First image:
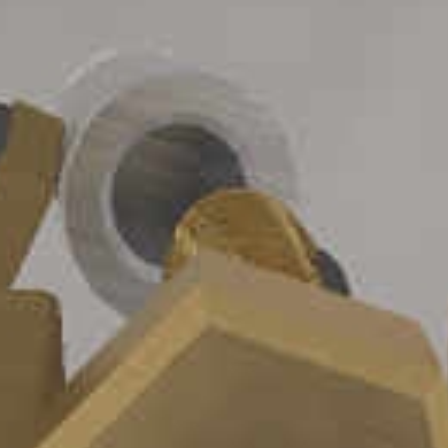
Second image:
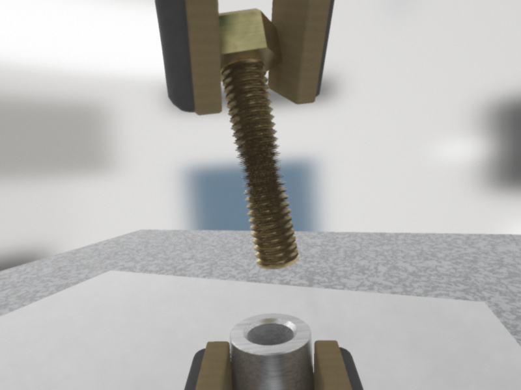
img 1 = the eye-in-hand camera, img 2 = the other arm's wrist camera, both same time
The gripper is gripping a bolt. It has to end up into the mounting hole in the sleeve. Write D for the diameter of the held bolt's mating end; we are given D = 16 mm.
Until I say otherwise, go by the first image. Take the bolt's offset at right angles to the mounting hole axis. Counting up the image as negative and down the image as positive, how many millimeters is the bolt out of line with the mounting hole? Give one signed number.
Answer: +3 mm
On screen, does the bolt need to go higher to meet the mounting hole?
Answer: Yes
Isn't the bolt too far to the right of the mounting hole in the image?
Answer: Yes
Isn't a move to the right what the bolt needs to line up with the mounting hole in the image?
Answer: No
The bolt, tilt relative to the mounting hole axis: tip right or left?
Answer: Right
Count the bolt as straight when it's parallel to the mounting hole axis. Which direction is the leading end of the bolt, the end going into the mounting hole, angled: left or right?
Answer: right
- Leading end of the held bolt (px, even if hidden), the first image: (240, 264)
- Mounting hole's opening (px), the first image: (181, 198)
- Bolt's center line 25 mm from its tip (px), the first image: (243, 320)
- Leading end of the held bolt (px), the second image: (278, 261)
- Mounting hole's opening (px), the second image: (270, 330)
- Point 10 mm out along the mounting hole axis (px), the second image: (268, 303)
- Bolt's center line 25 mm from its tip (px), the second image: (265, 194)
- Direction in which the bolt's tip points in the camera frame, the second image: [0.18, 0.98, 0.08]
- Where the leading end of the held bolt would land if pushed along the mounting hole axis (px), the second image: (282, 332)
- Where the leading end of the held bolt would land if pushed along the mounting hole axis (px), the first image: (208, 224)
